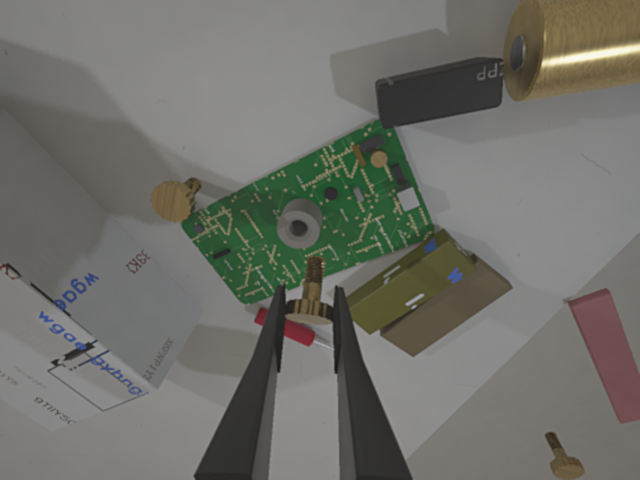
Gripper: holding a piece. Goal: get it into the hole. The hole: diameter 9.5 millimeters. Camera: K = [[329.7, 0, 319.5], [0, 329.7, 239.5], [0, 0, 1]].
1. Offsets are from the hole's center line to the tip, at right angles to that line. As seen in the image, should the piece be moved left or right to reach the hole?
Left

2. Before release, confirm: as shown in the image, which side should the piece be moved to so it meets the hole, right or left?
Left

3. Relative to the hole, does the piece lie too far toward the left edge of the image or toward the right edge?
It lies too far toward the right edge.

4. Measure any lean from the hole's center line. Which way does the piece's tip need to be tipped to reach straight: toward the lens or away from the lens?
Away from the lens, by 35°.
